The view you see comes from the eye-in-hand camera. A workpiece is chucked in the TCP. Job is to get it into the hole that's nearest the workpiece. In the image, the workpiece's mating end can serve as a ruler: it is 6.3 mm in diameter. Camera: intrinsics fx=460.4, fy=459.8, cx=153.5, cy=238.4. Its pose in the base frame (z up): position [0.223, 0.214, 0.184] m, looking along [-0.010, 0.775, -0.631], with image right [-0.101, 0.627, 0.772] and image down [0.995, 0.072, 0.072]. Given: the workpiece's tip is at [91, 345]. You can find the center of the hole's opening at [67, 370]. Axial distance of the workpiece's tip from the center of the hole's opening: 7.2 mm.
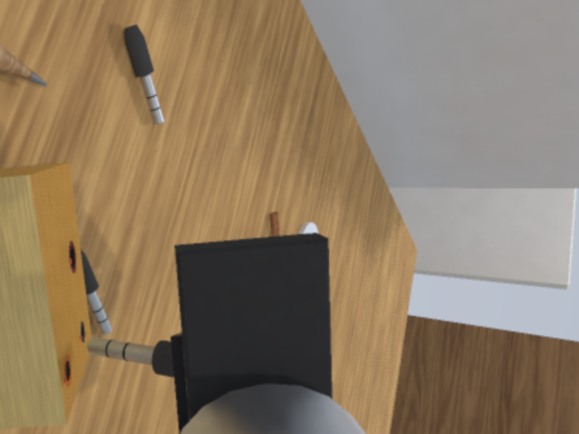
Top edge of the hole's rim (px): [67, 360]
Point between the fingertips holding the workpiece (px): [210, 357]
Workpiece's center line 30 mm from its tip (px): [160, 357]
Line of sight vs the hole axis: 77°
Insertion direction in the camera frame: [-1.00, 0.09, 0.03]
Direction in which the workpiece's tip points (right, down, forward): [-0.85, -0.01, 0.53]
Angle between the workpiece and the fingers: 59°
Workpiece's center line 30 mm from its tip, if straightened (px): [171, 339]
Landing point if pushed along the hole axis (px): [71, 346]

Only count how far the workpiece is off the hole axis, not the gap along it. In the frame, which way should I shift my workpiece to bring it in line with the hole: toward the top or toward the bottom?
bottom

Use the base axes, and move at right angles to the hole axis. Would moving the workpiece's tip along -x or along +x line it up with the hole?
+x

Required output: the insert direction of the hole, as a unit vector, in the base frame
[0.18, -0.60, -0.78]

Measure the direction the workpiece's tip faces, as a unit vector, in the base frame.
[0.07, -0.13, -0.99]

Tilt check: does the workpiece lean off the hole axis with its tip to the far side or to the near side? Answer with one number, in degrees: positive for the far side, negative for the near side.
+28

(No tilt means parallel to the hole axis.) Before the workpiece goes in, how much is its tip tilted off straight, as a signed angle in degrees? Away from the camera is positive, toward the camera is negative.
+28°

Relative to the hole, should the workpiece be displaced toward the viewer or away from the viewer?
Toward the viewer

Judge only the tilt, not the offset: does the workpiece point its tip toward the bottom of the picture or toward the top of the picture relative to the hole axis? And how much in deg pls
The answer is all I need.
Up, 12°

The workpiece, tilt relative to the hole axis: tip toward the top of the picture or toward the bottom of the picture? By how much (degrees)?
Up, 12°

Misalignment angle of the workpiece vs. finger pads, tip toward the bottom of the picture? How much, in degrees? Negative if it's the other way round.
0
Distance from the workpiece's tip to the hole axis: 0.0113 m
